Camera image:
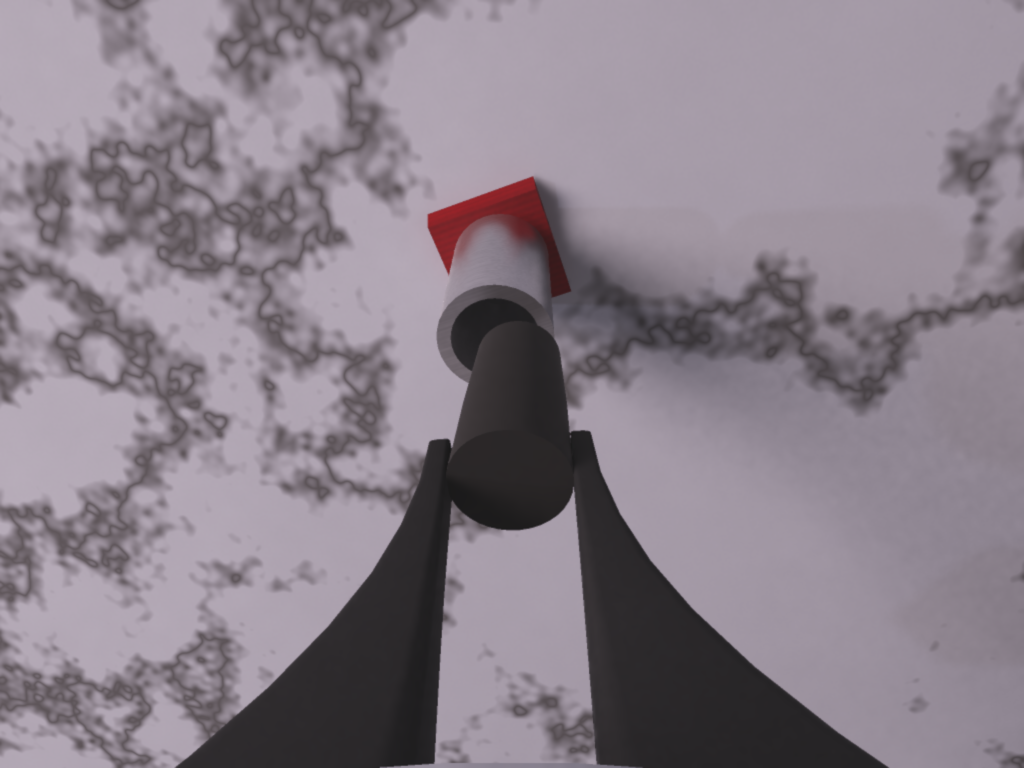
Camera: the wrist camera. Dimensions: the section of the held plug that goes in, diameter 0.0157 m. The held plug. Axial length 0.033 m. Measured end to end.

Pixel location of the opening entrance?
(495, 339)
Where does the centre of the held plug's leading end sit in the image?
(518, 358)
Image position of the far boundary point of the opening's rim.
(494, 377)
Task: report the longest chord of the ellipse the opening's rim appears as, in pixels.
90
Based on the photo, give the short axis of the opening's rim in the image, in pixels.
79
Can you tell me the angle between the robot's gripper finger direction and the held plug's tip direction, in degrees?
10
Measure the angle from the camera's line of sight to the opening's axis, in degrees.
28
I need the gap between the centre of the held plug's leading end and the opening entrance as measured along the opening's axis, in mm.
12.3
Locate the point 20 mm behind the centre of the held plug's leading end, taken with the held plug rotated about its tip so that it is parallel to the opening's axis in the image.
(518, 426)
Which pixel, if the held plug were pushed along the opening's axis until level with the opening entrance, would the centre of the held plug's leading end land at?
(519, 325)
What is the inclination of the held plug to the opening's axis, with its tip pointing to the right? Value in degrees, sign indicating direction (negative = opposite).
2
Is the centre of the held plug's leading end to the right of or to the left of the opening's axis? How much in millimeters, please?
4.3 mm right
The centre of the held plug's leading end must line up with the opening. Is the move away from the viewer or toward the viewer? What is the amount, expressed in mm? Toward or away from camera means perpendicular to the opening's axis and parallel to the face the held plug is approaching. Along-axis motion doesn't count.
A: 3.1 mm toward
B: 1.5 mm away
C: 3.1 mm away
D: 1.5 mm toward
C
